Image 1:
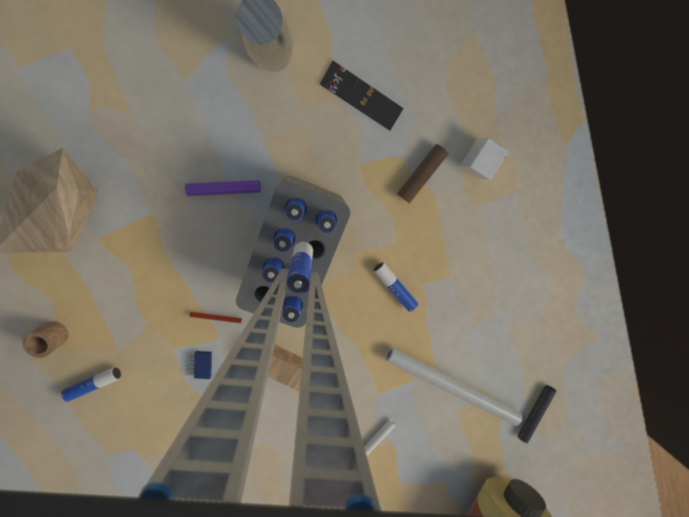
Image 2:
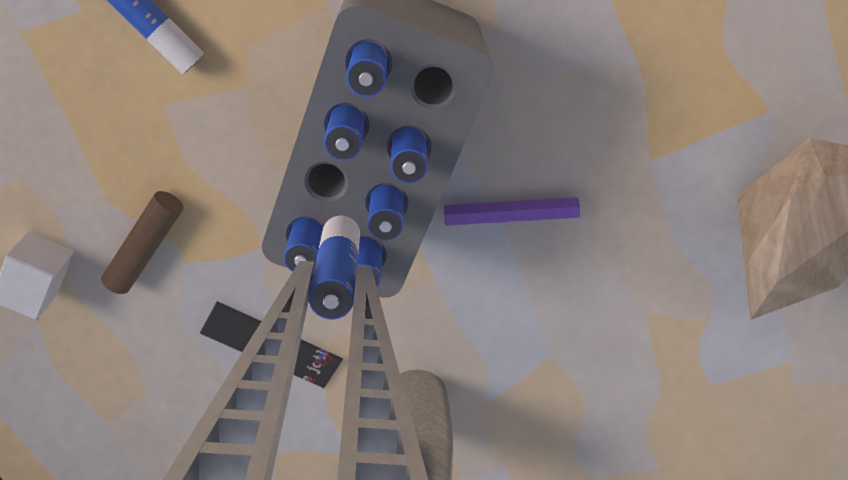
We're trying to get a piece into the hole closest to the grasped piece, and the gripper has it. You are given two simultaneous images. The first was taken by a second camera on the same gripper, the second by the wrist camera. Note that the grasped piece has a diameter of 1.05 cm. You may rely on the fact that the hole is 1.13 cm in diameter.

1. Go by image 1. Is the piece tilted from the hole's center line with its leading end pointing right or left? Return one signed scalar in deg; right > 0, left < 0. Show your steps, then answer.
Leading end at (303, 250)
30 mm back along its center line: (300, 271)
If it were straight, that would be at (301, 265)
The difference has a component of 1.9 px left
At about 2.06 px/mm, that's 1.9 / 2.06 = 0.9 mm
Its back end leans asin(0.9 / 30) = 2° that way, so its leading end points right
Answer: 2
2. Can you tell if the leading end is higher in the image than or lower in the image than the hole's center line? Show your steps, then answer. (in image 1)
Leading end at (303, 250), hole at (314, 249)
Gap along the axis ≈ 23.9 mm
Pushed straight in, it lands at (304, 241)
Its miss has a component of 8.4 px toward the top of the picture
Scale that way ≈ 1.57 px/mm
Offset = 8.4 / 1.57 = 5.4 mm
Answer: Higher
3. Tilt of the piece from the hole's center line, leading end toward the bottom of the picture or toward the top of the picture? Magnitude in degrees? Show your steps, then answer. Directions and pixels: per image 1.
Leading end at (303, 250)
30 mm back along its center line: (300, 271)
If it were straight, that would be at (301, 265)
The difference has a component of 6.5 px toward the bottom of the picture
At about 1.97 px/mm, that's 6.5 / 1.97 = 3.3 mm
Its back end leans asin(3.3 / 30) = 6° that way, so its leading end points toward the top of the picture
Answer: 6 degrees up
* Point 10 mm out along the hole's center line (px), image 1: (314, 253)
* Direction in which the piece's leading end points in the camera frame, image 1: [-0.04, -0.36, 0.93]
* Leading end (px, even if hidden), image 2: (341, 232)
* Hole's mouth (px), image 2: (326, 182)
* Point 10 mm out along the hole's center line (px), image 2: (322, 195)
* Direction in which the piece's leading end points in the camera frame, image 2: [-0.04, -0.36, 0.93]
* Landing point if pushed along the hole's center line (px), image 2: (347, 197)
